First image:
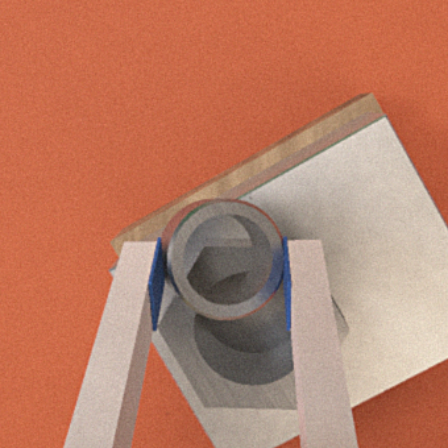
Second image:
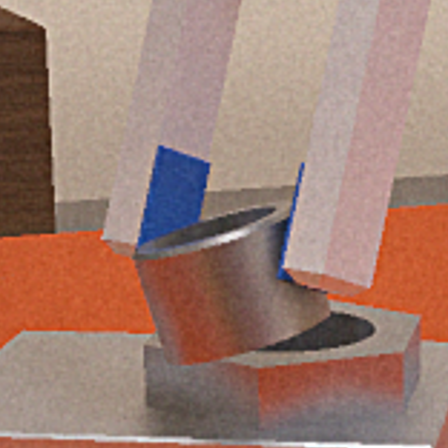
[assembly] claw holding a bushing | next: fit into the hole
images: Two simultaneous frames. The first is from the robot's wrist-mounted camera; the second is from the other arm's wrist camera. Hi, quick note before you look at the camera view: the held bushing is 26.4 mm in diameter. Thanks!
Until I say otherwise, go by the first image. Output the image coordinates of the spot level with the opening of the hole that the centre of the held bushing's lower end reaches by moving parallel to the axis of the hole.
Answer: x=214, y=249
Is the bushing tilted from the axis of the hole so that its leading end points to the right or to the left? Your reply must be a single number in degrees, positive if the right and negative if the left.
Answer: -13
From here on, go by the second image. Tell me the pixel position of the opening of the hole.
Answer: x=285, y=329
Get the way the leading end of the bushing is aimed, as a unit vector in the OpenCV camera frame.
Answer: [0.28, 0.93, 0.24]
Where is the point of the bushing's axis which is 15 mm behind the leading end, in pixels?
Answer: x=219, y=242
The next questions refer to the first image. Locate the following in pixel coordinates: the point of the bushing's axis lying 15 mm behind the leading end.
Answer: x=226, y=258
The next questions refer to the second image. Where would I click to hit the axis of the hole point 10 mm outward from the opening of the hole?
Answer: x=284, y=270
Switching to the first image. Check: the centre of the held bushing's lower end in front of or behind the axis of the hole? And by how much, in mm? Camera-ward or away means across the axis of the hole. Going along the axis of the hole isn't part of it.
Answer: In front, 19.2 mm
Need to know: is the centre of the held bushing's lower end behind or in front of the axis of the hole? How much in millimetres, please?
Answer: In front, 19.2 mm
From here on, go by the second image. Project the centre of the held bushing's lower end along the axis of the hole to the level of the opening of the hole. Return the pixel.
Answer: x=249, y=364
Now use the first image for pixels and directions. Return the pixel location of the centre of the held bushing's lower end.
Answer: x=213, y=253
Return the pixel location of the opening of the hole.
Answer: x=252, y=328
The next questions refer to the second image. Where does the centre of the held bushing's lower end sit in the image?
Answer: x=248, y=334
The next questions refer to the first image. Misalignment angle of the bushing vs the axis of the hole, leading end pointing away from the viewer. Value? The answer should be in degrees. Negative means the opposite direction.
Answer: 10
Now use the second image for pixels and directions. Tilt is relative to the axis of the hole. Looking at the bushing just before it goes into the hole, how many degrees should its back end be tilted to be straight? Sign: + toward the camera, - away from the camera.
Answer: +3°
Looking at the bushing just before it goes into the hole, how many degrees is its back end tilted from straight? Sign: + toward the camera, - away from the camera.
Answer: -3°
